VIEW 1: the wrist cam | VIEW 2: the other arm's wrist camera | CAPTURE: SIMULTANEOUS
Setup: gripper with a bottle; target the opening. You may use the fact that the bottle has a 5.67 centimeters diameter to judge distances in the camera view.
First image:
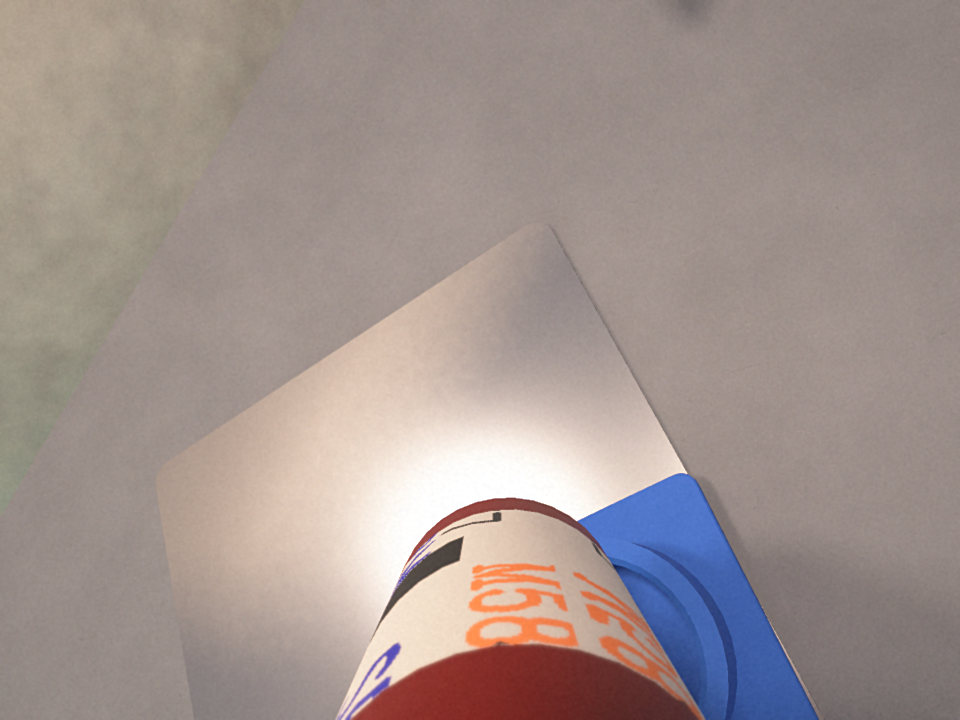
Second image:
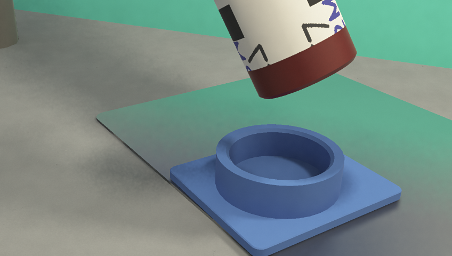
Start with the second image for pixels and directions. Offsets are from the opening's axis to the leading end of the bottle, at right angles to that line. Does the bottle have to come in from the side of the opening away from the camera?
No
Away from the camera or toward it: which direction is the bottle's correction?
Away from the camera.
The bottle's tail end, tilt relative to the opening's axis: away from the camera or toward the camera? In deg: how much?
10° away
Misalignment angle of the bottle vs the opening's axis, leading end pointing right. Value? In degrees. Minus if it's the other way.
29
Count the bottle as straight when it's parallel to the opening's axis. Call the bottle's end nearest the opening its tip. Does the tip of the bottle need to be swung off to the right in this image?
No.
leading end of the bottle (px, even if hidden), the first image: (507, 606)
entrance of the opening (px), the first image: (597, 665)
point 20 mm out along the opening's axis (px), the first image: (577, 671)
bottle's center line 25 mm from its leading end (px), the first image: (510, 646)
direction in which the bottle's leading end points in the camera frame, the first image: [0.00, 0.00, 1.00]
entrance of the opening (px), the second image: (279, 151)
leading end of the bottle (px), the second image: (308, 77)
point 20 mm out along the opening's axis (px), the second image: (282, 122)
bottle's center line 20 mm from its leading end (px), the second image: (293, 43)
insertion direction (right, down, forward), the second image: [-0.03, 0.90, 0.44]
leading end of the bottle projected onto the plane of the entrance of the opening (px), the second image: (299, 165)
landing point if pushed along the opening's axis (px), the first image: (576, 603)
